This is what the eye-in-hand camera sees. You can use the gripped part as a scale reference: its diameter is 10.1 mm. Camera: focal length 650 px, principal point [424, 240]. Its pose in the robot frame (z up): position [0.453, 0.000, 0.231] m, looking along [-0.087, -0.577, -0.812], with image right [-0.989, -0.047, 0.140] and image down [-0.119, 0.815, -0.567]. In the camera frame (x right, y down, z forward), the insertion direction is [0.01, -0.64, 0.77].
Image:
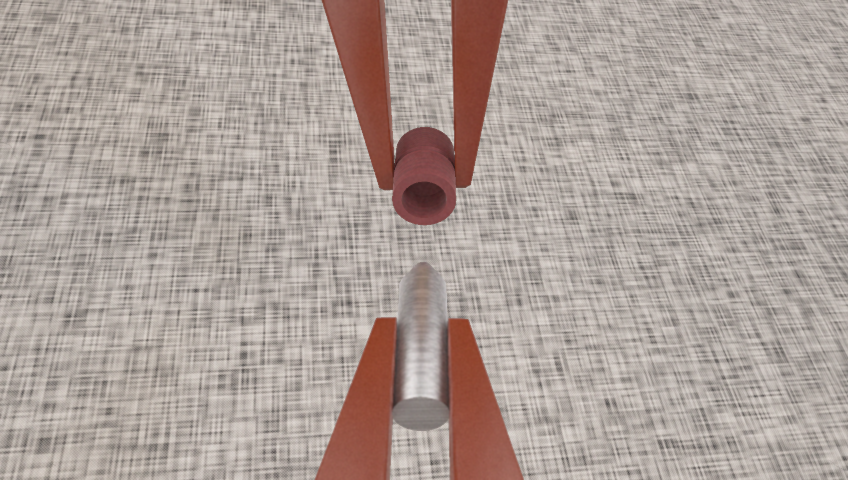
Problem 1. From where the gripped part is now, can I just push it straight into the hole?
Yes. It's lined up and straight, so guide it straight in.
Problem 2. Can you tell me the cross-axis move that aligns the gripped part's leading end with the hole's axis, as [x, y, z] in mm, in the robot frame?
[0.0, 0.0, 0.0]
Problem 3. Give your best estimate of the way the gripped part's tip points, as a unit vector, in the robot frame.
[0.00, -0.97, -0.26]
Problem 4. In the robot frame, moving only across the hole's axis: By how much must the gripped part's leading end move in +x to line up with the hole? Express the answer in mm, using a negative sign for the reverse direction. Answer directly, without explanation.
0
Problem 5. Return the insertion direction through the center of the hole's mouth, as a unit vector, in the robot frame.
[0.00, -0.97, -0.26]
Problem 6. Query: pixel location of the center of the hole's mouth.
[424, 200]
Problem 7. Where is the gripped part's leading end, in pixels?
[423, 268]
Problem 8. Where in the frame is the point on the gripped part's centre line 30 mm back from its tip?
[421, 378]
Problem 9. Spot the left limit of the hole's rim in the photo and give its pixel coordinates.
[401, 199]
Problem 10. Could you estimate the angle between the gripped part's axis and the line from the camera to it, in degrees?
42°
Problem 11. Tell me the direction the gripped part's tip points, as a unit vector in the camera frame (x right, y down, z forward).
[0.01, -0.64, 0.77]
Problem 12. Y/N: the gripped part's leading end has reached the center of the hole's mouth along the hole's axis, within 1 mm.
No
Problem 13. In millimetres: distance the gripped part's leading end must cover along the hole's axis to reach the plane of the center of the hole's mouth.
25 mm
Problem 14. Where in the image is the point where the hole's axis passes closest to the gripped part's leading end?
[423, 268]
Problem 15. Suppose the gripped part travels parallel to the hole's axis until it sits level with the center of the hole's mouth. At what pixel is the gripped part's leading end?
[424, 200]
